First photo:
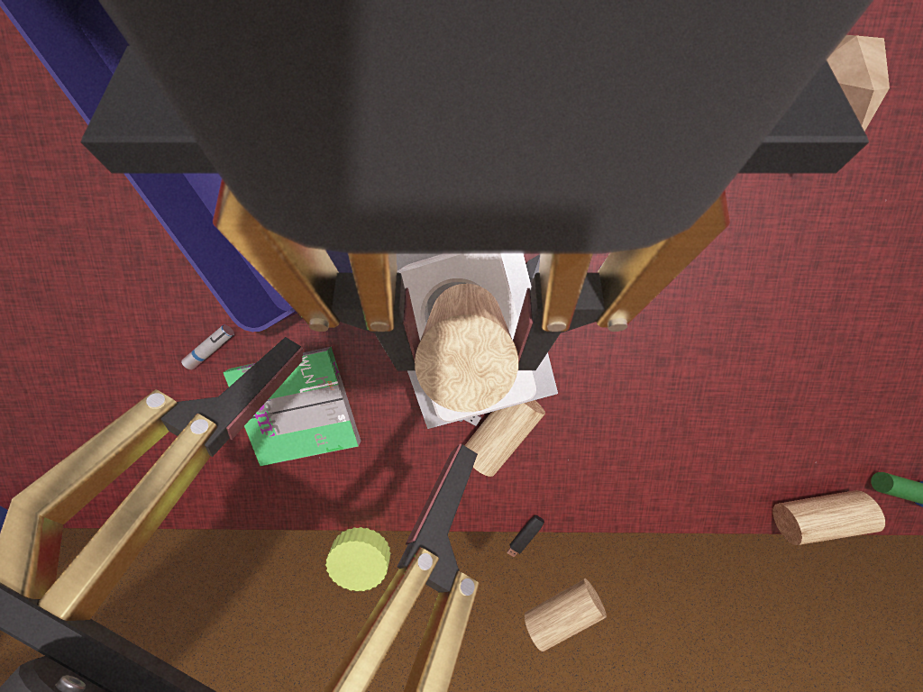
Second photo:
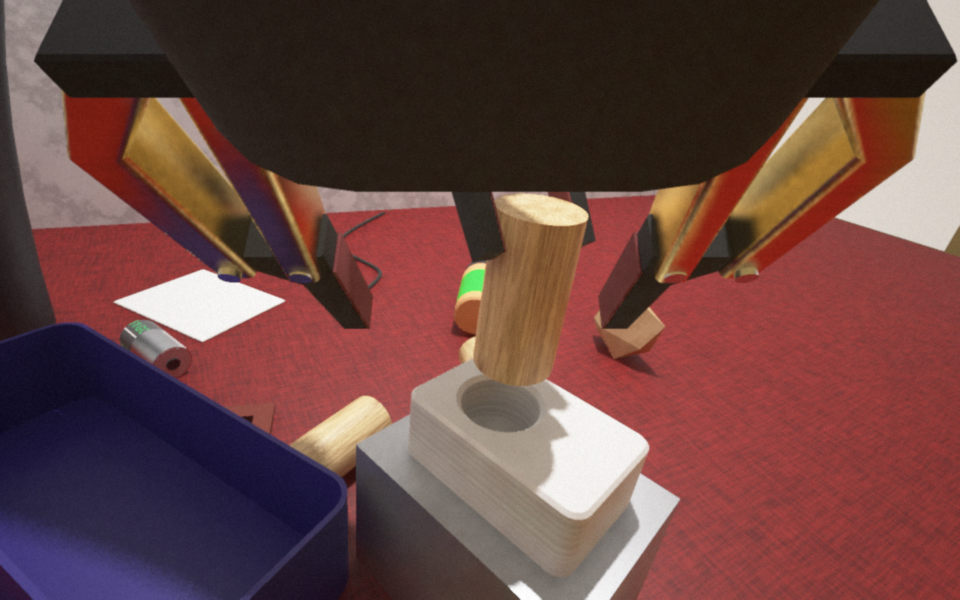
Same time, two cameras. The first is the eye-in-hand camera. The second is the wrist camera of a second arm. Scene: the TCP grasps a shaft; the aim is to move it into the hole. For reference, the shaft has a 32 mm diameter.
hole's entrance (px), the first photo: [457, 315]
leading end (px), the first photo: [466, 318]
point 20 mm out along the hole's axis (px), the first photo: [457, 324]
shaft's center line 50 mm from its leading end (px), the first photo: [466, 352]
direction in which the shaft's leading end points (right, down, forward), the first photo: [0.01, -0.29, 0.96]
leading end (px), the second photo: [512, 360]
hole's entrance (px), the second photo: [501, 400]
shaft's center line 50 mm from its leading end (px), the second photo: [534, 244]
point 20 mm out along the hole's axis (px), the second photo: [508, 360]
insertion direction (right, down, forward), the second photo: [-0.12, 0.88, 0.46]
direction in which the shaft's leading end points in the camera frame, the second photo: [-0.12, 0.87, 0.48]
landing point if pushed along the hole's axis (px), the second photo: [506, 395]
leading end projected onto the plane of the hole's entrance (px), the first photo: [465, 311]
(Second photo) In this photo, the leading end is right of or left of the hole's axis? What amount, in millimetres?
right, 1.8 mm
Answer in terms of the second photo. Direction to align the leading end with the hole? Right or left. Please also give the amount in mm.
left, 1.8 mm
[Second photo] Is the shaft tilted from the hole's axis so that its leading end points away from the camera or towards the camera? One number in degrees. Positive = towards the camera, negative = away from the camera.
-1.3
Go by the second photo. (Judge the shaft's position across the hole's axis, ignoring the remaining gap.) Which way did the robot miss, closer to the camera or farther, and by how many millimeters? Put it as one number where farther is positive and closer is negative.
+4.2 mm
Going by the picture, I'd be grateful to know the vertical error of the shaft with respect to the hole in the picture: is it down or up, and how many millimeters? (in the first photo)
Up, 2.1 mm
